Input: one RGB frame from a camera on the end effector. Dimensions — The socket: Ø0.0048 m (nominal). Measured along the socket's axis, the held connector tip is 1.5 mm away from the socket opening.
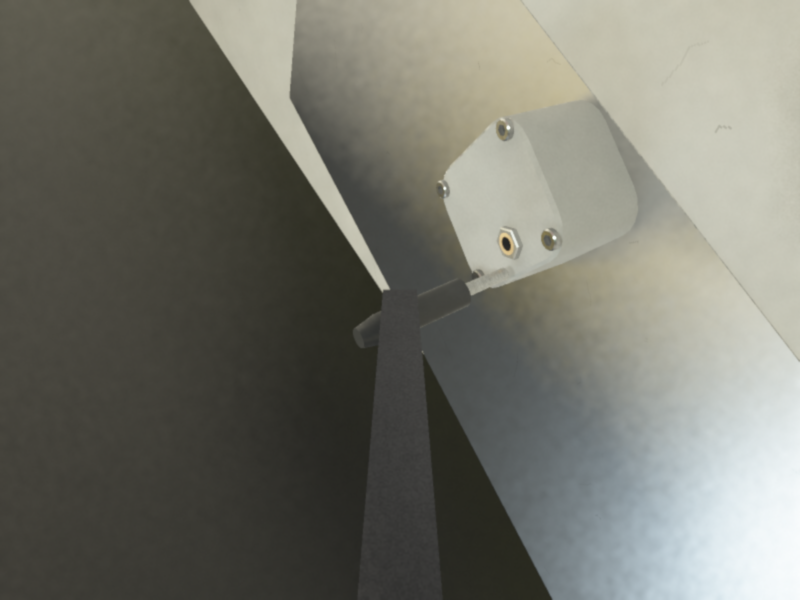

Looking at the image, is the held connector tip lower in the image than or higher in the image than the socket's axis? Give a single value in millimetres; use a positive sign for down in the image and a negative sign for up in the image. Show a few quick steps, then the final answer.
Tip at (505, 272), socket at (506, 243)
Gap along the axis ≈ 1.5 mm
Pushed straight in, it lands at (509, 271)
Its miss has a component of 27.1 px down in the image
Scale that way ≈ 3.16 px/mm
Offset = 27.1 / 3.16 = 8.6 mm
So: +8.6

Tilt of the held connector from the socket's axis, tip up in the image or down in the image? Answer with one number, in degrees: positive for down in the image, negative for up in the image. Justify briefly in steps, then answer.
Tip at (505, 272)
50 mm back along its center line: (372, 332)
If it were straight, that would be at (365, 322)
The difference has a component of 11.0 px down in the image
At about 3.54 px/mm, that's 11.0 / 3.54 = 3.1 mm
Its tail end leans asin(3.1 / 50) = 4° that way, so its tip points up in the image
So: -4

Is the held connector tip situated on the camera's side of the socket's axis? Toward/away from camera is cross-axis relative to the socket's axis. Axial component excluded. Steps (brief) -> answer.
Tip at (505, 272), socket at (506, 243)
Gap along the axis ≈ 1.5 mm
Pushed straight in, it lands at (509, 271)
Its miss has a component of 5.8 px away from the camera
Scale that way ≈ 1.79 px/mm
Offset = 5.8 / 1.79 = 3.2 mm
So: No

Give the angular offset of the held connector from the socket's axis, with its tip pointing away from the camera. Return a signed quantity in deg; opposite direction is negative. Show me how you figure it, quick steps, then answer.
If it were straight, the held connector would be seen about 57° from end-on
It's seen about 53° from end-on
Its tail end leans 57 - 53 = 4° towards the camera, so its tip points away from the camera
So: +4

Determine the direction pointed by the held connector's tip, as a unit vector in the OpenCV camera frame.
[0.83, -0.35, 0.44]

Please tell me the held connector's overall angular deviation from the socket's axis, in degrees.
5
